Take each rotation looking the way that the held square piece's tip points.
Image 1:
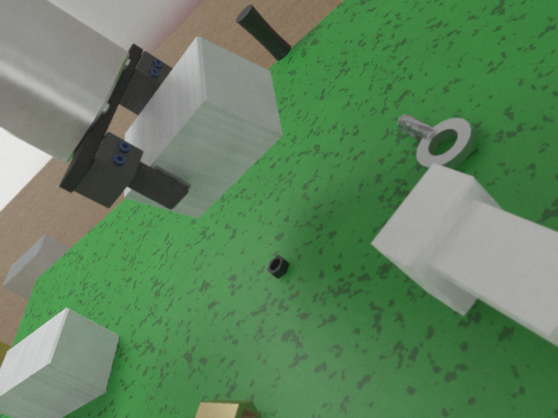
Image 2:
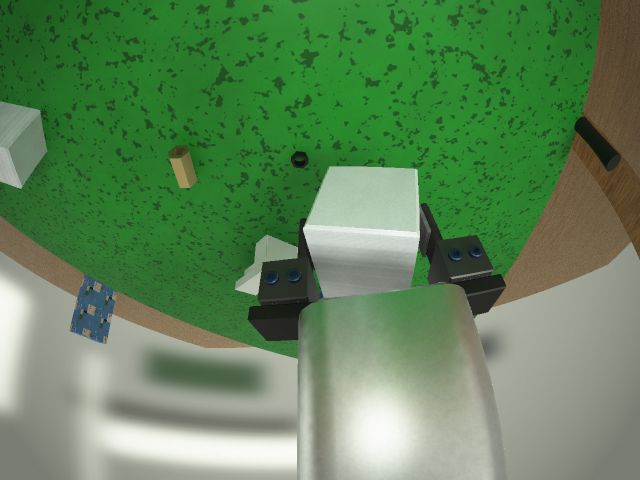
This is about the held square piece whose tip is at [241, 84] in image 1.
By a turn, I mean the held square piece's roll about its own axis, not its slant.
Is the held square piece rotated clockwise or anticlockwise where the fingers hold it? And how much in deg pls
clockwise, 16 degrees
